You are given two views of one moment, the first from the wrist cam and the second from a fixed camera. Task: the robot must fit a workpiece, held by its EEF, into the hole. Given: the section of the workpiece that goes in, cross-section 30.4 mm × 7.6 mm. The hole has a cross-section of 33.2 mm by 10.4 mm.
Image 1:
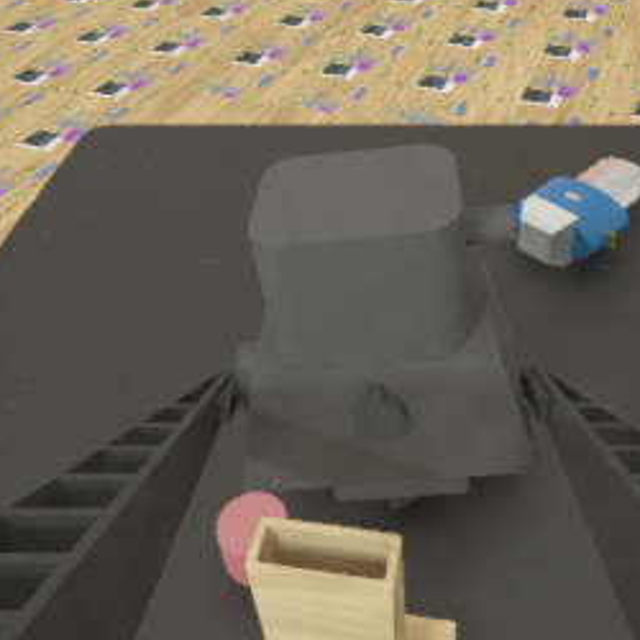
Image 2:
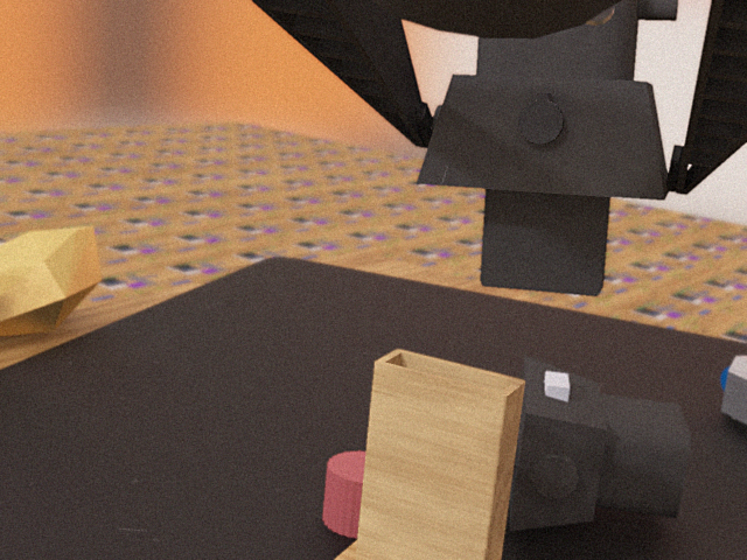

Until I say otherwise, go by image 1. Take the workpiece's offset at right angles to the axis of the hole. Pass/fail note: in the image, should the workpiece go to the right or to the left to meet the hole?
To the left

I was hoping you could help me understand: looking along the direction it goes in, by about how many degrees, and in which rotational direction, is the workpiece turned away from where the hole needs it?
10° counterclockwise

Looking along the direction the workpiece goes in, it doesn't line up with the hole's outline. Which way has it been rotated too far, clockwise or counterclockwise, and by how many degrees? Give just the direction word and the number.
counterclockwise 10

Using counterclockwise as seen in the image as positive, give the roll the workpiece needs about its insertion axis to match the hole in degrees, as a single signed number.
-10

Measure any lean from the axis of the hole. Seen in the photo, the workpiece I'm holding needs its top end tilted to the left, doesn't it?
No

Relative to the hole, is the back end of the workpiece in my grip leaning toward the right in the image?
No

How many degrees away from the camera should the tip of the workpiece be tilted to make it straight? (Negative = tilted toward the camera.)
5°

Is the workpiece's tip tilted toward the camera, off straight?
Yes.
